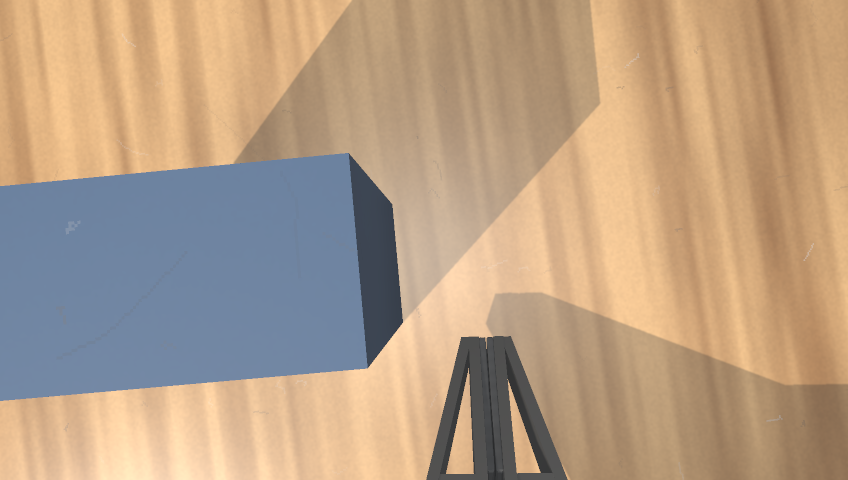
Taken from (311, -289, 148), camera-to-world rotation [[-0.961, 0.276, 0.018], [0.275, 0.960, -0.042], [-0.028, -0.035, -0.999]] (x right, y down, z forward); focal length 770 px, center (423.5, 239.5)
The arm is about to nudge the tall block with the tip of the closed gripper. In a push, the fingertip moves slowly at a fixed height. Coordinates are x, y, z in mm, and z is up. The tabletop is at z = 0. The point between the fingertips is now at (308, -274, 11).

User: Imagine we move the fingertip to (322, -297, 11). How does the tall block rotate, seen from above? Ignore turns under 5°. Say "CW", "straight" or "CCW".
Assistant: CCW
